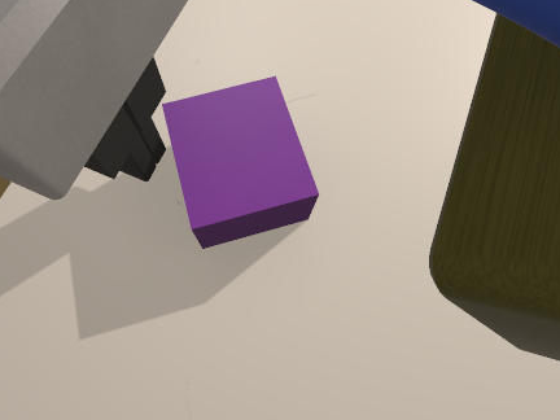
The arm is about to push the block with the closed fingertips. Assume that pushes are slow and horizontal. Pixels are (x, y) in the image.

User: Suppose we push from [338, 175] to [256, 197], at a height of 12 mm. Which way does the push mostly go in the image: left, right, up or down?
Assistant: left

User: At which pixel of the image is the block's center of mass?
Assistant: [238, 164]

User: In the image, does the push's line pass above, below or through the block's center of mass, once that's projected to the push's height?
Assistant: Below it

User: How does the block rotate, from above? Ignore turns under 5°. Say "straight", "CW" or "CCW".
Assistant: CW
